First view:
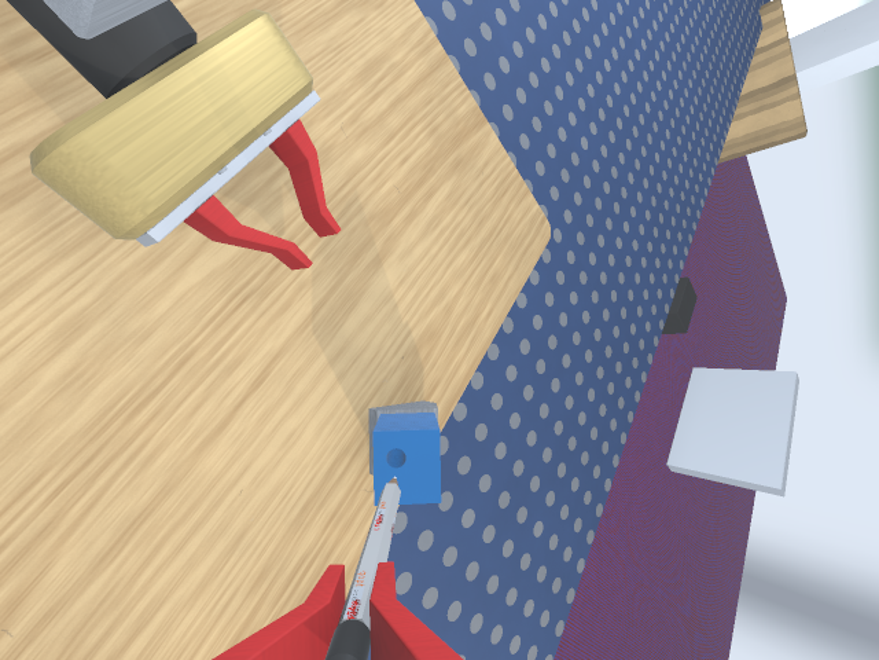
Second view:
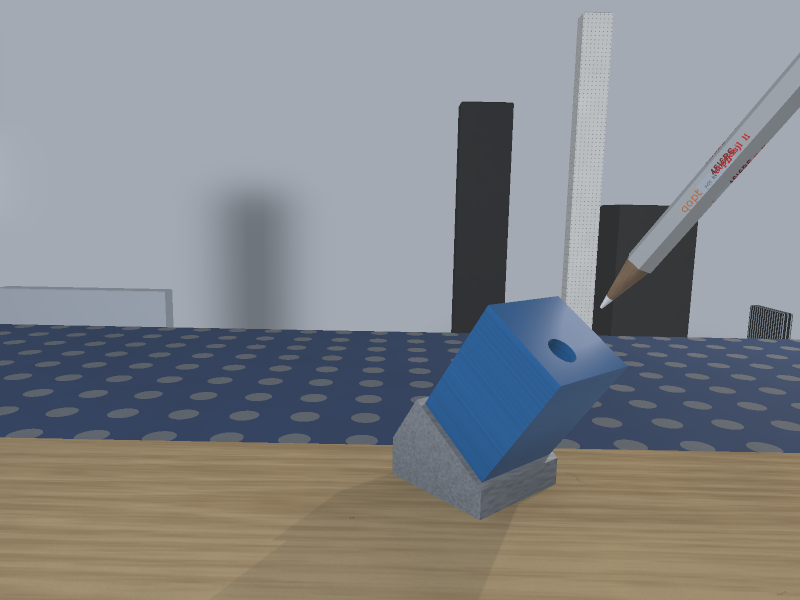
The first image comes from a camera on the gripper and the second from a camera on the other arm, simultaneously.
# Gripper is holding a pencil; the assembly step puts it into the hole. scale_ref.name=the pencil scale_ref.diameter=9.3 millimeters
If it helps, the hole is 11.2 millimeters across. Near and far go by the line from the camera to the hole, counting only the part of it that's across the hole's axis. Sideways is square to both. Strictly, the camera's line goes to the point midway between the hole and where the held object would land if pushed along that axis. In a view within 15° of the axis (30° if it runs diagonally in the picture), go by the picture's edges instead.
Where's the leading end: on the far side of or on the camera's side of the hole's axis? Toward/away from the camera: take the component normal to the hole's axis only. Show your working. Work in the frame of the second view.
The second view: leading end at (601, 307), hole at (562, 350)
The first view: leading end at (395, 477), hole at (396, 458)
Let g be the gap along the axis, d the offset away from the second view's camera, and s the offset to the right in the second view
s ≈ 1.4 mm
In the second view it looks 19.2 mm out along the axis: 0.87 g + 0.48 d = 19.2
In the first view it looks 9.5 mm out along the axis: 0.29 g + 0.83 d + 0.47 s = 9.5
Solving: g = 20.1 mm, d = 3.6 mm
Final answer: far side
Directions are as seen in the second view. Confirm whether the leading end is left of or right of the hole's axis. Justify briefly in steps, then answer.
Leading end at (601, 307), hole at (562, 350)
Gap along the axis ≈ 19.8 mm
Pushed straight in, it lands at (568, 348)
Its miss has a component of 4.0 px right
Scale that way ≈ 2.96 px/mm
Offset = 4.0 / 2.96 = 1.4 mm
Final answer: right
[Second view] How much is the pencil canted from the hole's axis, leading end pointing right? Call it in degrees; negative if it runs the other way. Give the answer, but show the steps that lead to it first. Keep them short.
Leading end at (601, 307)
50 mm back along its center line: (707, 185)
If it were straight, that would be at (701, 180)
The difference has a component of 8.0 px right
At about 3.65 px/mm, that's 8.0 / 3.65 = 2.2 mm
Its tail end leans asin(2.2 / 50) = 3° that way, so its leading end points left
Final answer: -3
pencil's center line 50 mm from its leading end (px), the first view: (383, 520)
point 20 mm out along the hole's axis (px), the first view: (394, 469)
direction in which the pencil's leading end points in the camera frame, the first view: [-0.02, 0.03, 1.00]
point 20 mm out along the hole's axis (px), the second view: (595, 308)
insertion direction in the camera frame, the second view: [-0.39, 0.74, 0.55]
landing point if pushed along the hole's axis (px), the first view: (396, 465)
